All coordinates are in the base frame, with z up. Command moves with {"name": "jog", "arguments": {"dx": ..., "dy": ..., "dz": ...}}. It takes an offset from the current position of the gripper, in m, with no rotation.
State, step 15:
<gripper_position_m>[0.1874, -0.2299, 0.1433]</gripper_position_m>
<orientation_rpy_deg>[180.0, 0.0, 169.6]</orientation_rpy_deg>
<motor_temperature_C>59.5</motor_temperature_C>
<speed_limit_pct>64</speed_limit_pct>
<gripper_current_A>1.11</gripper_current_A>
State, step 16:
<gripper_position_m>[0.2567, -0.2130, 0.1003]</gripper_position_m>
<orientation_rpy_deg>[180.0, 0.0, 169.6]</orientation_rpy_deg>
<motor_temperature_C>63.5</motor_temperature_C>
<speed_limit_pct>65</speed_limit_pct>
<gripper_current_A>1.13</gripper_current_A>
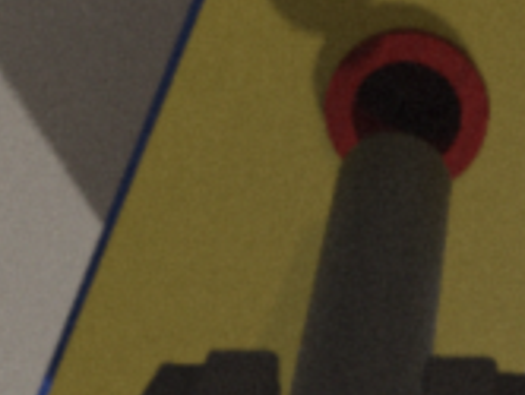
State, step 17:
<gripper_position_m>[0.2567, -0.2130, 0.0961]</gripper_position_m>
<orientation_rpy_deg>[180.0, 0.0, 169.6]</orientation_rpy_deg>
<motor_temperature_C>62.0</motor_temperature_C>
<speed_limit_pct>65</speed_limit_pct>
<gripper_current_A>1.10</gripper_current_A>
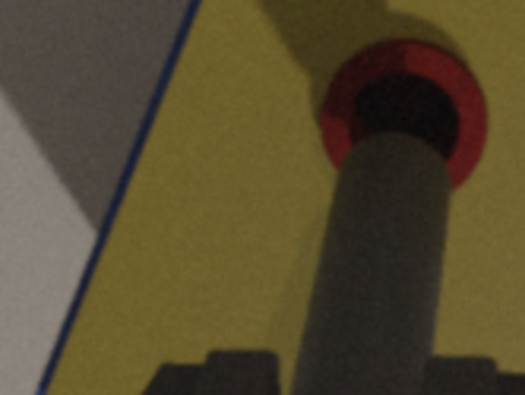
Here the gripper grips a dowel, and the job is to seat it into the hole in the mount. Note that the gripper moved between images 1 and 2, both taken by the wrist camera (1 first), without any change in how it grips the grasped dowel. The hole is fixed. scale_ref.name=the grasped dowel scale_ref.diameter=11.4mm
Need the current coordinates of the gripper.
[0.2567, -0.2130, 0.0961]
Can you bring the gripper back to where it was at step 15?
{"name": "jog", "arguments": {"dx": -0.0693, "dy": -0.0169, "dz": 0.0472}}
